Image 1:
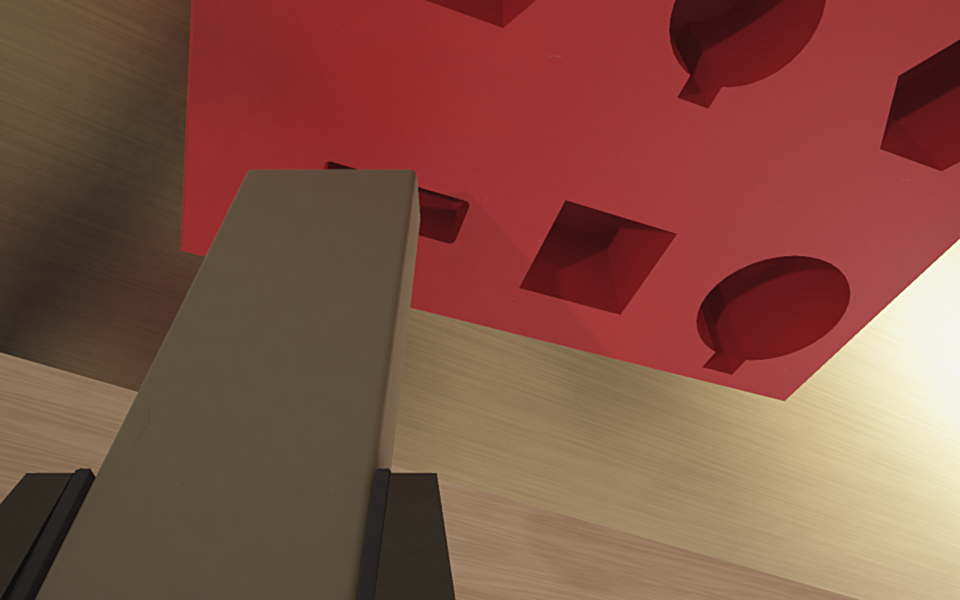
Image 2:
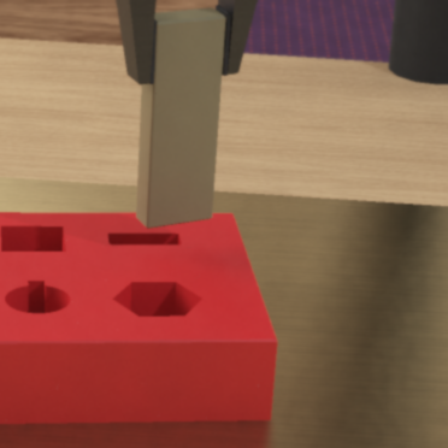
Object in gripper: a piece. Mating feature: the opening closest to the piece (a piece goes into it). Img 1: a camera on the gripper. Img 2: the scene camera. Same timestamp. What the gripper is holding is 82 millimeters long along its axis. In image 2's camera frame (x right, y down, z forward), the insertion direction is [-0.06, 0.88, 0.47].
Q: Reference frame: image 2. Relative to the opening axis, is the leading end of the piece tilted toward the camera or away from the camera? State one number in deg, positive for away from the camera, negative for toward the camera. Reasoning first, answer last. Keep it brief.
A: Leading end at (174, 219)
50 mm back along its center line: (180, 97)
If it were straight, that would be at (180, 95)
The difference has a component of 1.5 px toward the camera
At about 0.88 px/mm, that's 1.5 / 0.88 = 1.7 mm
Its tail end leans asin(1.7 / 50) = 2° that way, so its leading end points away from the camera
So: 2
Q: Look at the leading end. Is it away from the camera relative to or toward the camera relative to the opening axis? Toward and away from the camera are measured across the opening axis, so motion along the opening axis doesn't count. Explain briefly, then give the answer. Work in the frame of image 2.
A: Image 2: leading end at (174, 219), opening at (144, 239)
Image 1: leading end at (336, 194), opening at (392, 204)
Let g be the gap along the axis, d the offset away from image 2's camera, and s the offset to the right in image 2
s ≈ 11.2 mm
In image 2 it looks 8.2 mm out along the axis: 0.91 g + 0.4 d = 8.2
In image 1 it looks 0.3 mm out along the axis: 0.59 g + 0.79 d - 0.17 s = 0.3
Solving: g = 11.6 mm, d = -5.9 mm
So: toward
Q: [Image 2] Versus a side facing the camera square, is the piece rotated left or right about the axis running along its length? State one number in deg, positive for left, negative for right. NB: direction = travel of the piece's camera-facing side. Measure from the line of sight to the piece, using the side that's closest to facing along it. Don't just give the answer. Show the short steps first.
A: Across its leading end, its midline runs from (143, 223) to (204, 214)
Square to the camera, that would run from (140, 217) to (208, 221)
So it's rolled about 26° right
So: -26
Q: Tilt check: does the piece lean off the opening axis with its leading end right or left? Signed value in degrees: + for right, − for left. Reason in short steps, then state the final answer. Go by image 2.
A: Leading end at (174, 219)
50 mm back along its center line: (180, 97)
If it were straight, that would be at (180, 95)
The difference has a component of 0.5 px right
At about 2.68 px/mm, that's 0.5 / 2.68 = 0.2 mm
Its tail end leans asin(0.2 / 50) = 0° that way
So: 0
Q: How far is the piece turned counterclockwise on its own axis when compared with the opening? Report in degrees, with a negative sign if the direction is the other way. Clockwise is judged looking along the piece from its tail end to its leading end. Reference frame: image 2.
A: 19
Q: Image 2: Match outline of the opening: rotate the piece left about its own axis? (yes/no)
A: yes
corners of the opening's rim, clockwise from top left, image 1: (325, 159), (471, 202), (453, 245), (315, 206)
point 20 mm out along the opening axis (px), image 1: (380, 272)
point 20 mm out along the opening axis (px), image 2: (146, 191)
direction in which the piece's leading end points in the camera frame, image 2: [-0.07, 0.87, 0.50]
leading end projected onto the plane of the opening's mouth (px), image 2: (172, 246)
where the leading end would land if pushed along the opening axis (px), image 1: (347, 158)
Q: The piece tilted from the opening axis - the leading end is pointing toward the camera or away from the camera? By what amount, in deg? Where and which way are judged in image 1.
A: away, 2°
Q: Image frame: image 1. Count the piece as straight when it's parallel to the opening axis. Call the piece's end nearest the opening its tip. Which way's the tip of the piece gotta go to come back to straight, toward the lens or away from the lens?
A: Toward
